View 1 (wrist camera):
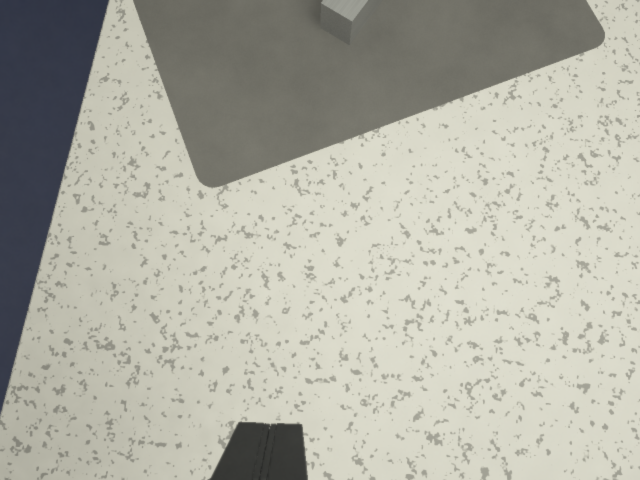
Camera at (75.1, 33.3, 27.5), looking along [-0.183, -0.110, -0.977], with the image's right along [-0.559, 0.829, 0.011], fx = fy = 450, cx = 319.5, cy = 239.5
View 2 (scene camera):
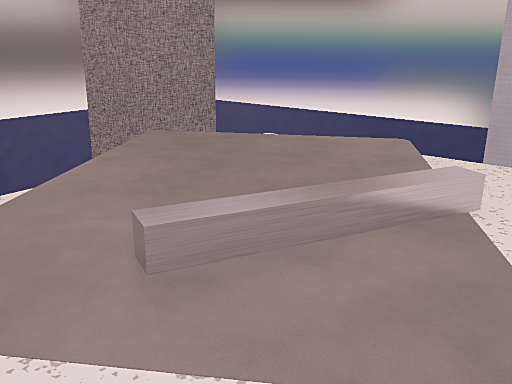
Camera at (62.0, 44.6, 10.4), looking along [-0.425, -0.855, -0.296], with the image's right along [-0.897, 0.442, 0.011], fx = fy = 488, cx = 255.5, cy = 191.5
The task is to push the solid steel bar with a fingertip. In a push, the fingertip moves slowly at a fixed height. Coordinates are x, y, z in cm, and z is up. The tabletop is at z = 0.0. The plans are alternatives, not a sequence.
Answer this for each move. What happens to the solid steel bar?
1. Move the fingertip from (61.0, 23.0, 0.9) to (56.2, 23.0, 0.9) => It slides along with almost no turn.
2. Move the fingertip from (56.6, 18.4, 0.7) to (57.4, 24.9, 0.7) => It slides, and turns counterclockwise by about 15° (seen from above).
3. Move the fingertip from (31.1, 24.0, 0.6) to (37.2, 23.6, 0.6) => It slides along with almost no turn.
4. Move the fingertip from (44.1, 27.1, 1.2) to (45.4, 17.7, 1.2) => It slides, and turns counterclockwise by about 35° (seen from above).
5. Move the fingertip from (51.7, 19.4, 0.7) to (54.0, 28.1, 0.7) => It slides, and turns counterclockwise by about 35° (seen from above).
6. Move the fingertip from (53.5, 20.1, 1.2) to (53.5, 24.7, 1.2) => It slides, and turns counterclockwise by about 20° (seen from above).
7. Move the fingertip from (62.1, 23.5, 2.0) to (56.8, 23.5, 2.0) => It slides along with almost no turn.
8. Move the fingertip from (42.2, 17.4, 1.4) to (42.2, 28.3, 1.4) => It slides, and turns clockwise by about 40° (seen from above).
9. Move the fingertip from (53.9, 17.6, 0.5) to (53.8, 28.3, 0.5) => It slides, and turns counterclockwise by about 35° (seen from above).
